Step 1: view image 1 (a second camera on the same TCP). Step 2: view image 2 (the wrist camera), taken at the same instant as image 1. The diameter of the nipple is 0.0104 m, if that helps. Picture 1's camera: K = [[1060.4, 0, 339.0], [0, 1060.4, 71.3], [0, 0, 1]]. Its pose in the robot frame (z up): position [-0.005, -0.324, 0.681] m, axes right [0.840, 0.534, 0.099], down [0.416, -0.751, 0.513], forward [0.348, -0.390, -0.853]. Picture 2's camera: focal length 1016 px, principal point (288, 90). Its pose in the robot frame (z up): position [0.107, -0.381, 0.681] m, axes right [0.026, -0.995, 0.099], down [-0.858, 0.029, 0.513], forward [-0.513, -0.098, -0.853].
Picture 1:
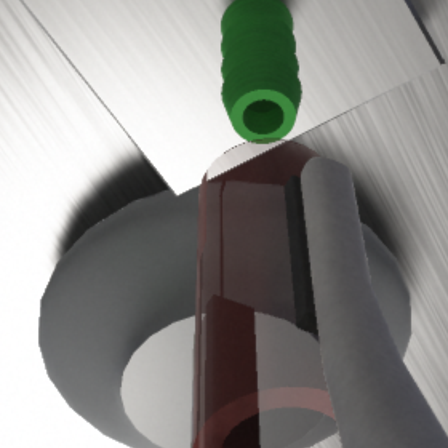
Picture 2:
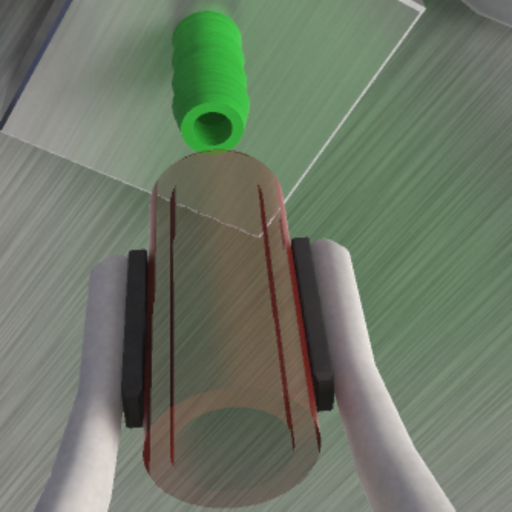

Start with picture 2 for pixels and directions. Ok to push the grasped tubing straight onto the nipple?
Yes. It's lined up and straight, so slide it straight on.
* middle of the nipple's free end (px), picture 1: (263, 117)
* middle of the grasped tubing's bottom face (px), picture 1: (268, 194)
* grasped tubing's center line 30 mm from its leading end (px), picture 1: (282, 405)
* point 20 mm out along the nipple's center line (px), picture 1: (270, 219)
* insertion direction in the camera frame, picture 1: [-0.10, -0.51, 0.85]
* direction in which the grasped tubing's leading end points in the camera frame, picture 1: [-0.10, -0.51, 0.85]
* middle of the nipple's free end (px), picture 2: (212, 128)
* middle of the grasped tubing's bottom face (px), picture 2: (216, 203)
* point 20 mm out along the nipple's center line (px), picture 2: (218, 226)
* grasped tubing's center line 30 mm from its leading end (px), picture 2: (229, 405)
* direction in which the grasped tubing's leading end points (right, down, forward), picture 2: [-0.10, -0.51, 0.85]
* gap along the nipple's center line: 15.6 mm
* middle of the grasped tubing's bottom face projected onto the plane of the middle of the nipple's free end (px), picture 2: (212, 129)
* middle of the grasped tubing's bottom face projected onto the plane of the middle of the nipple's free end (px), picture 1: (263, 116)
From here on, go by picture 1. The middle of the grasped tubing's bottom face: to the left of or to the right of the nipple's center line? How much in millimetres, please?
0.0 mm
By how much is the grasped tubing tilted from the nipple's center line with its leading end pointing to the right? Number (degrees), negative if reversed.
0
